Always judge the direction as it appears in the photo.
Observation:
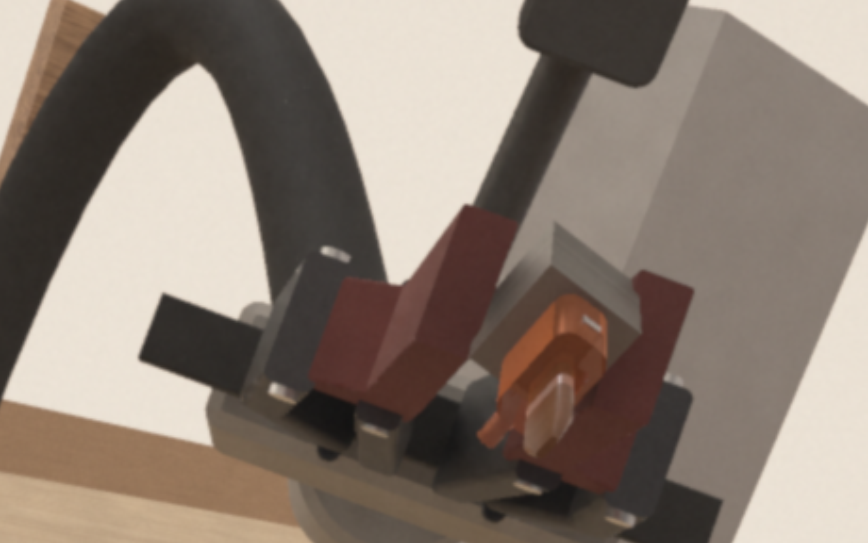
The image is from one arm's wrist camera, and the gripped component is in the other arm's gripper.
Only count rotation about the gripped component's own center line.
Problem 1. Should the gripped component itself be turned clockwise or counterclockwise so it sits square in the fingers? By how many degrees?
counterclockwise, 17°
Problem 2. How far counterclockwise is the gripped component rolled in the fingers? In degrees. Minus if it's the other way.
-17
